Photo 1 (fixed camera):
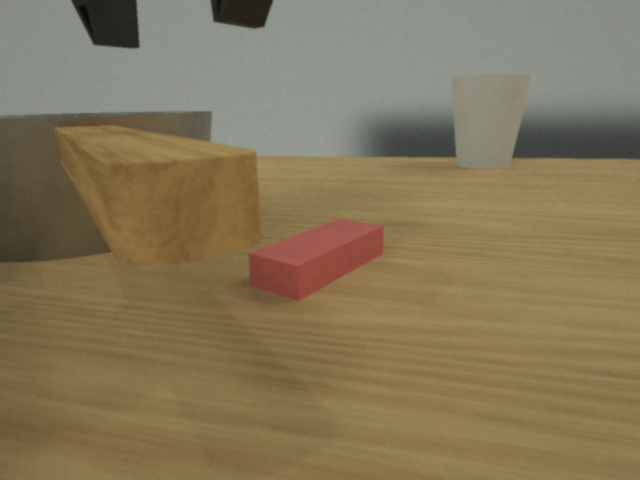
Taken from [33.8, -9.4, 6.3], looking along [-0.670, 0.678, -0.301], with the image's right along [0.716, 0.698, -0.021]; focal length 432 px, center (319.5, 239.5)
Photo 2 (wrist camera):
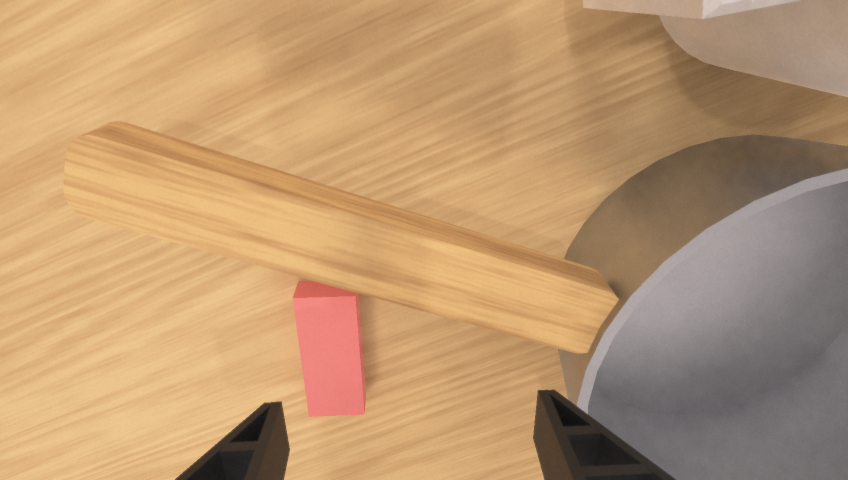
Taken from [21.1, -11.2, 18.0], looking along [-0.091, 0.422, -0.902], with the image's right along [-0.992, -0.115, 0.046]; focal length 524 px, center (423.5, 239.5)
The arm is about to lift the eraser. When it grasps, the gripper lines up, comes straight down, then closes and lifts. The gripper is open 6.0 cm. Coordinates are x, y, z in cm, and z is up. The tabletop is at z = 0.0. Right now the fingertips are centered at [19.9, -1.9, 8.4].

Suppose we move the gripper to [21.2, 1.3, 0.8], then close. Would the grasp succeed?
Yes

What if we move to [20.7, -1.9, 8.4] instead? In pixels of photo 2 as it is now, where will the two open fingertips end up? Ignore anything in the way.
[250, 424] and [502, 412]

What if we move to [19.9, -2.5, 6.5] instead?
[300, 355] and [522, 345]

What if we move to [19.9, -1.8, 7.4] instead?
[293, 398] and [524, 388]
